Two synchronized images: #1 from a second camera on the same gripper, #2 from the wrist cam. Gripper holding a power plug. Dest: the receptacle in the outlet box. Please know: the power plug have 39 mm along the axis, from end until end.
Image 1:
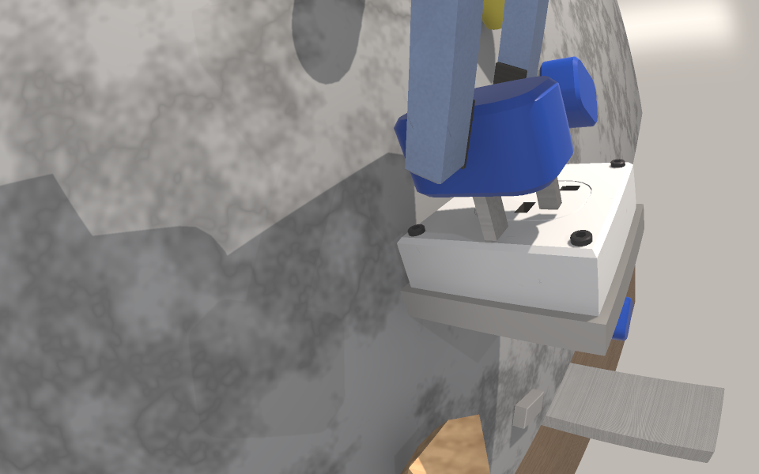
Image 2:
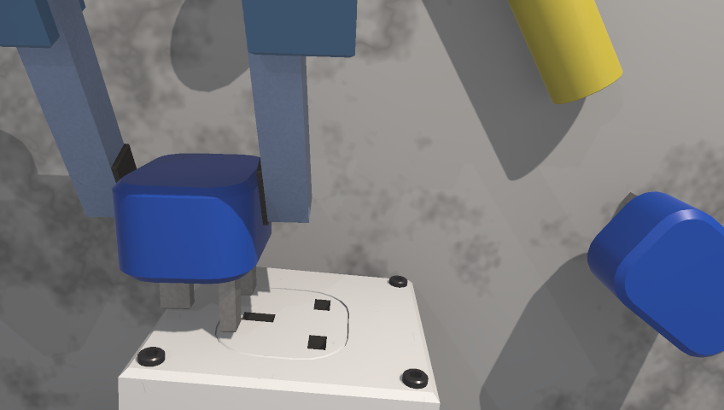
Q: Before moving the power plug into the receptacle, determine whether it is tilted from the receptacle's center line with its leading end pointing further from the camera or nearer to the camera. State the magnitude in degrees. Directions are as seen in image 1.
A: 3.4° further

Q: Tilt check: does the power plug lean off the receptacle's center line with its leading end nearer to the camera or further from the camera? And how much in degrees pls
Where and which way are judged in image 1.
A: 3.4° further

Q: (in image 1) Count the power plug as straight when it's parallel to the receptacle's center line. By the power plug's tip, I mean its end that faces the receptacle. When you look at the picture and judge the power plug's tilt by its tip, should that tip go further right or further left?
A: The tip should go further left.

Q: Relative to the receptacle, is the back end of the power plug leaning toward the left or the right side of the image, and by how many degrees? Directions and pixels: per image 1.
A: Toward the left side, 1.9 degrees

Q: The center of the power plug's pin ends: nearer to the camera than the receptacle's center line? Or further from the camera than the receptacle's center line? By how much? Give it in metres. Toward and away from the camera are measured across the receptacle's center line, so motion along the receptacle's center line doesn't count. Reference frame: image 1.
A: 0.020 m nearer

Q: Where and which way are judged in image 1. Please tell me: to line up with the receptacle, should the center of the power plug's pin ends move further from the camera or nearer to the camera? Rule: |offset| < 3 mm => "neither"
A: Further

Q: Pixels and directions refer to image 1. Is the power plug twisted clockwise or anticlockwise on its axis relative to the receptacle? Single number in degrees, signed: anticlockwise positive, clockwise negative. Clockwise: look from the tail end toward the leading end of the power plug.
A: -0.5
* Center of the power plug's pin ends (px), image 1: (507, 221)
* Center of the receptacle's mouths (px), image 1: (533, 198)
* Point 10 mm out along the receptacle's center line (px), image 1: (527, 171)
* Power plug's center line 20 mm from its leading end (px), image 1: (491, 160)
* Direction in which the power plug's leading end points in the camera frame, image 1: [0.35, 0.85, 0.39]
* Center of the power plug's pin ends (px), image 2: (205, 307)
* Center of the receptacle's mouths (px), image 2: (285, 319)
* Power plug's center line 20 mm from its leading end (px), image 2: (202, 238)
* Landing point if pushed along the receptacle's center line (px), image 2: (205, 313)
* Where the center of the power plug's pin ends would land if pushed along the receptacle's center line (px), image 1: (508, 227)
